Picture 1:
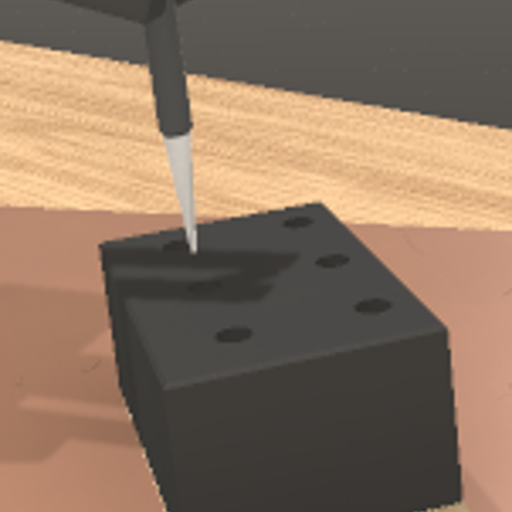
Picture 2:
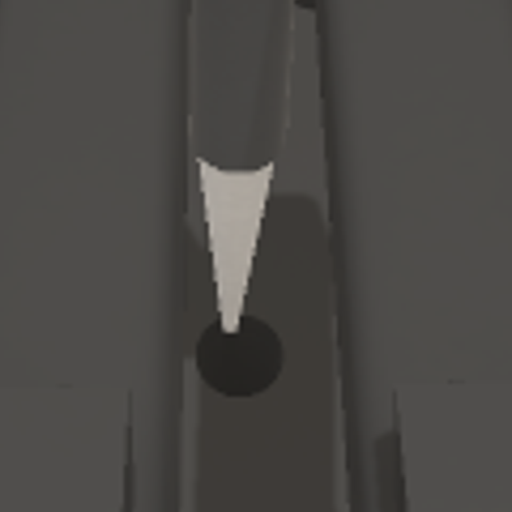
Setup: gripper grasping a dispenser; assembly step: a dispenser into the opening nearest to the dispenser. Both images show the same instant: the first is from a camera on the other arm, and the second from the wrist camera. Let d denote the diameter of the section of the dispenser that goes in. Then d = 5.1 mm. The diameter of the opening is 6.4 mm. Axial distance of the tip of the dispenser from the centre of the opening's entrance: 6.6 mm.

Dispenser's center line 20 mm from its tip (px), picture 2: (236, 161)
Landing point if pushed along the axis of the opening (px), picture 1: (198, 285)
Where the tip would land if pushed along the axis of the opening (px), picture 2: (232, 372)
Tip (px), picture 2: (230, 325)
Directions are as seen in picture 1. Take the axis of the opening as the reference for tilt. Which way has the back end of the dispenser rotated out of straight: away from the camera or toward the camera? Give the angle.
Toward the camera, 2.2°
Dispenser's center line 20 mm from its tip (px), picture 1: (178, 146)
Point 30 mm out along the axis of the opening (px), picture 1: (183, 127)
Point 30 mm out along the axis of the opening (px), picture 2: (230, 112)
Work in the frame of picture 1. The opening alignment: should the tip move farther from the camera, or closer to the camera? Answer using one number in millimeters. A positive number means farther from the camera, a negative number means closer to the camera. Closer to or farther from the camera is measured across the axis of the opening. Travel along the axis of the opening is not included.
-1
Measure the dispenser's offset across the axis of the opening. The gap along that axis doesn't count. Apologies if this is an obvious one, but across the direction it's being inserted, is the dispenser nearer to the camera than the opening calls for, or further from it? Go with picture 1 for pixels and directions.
further
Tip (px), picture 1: (194, 250)
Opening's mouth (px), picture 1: (204, 286)
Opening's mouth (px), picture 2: (239, 355)
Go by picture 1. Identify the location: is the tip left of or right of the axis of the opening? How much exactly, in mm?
1 mm left
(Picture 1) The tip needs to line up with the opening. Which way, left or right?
Right
